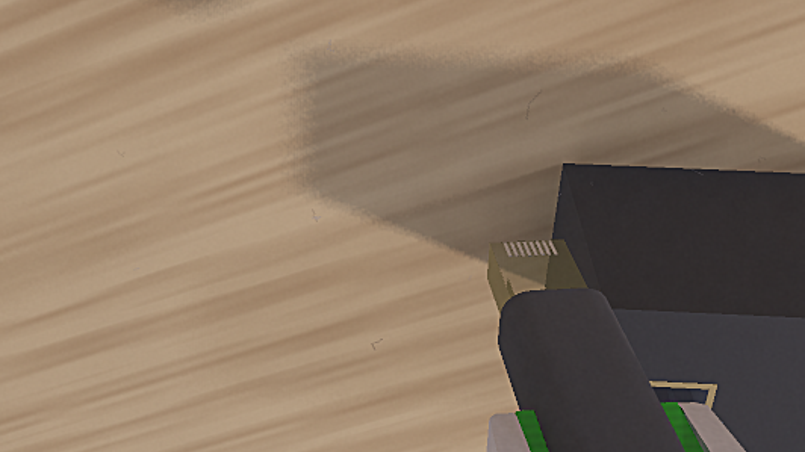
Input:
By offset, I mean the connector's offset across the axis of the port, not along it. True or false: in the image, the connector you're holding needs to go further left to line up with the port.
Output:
False
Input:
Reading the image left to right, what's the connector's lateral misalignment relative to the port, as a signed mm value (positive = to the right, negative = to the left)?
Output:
-16.0 mm
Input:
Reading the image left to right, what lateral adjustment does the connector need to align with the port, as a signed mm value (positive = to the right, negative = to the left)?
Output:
+16.0 mm
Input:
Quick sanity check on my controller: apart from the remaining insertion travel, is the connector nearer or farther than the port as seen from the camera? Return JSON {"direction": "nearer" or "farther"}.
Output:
{"direction": "nearer"}
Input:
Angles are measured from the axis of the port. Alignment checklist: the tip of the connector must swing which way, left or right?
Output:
right
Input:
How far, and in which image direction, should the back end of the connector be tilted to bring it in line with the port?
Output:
8° to the left
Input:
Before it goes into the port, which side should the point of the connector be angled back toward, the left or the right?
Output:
It should be angled back toward the right.
